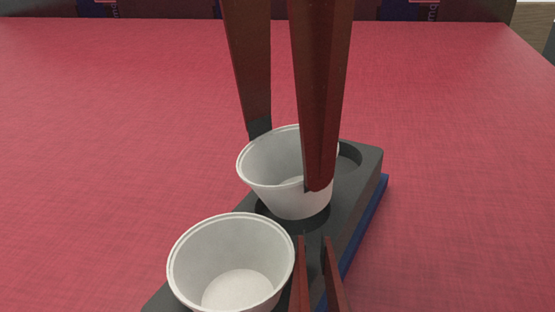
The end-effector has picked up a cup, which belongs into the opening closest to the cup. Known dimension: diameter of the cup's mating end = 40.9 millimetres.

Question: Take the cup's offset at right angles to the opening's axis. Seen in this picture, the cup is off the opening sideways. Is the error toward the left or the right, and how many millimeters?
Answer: Toward the right, 4 mm
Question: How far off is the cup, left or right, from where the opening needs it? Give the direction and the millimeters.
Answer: 4 mm right
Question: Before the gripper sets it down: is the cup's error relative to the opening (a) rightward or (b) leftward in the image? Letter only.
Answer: a
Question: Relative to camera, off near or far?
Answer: Far
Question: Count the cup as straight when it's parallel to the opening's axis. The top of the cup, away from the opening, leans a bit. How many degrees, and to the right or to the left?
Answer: 12° to the left
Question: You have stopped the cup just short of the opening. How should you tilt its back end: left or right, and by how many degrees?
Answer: Right, 12°
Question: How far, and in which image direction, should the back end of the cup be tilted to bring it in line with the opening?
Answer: 12° to the right
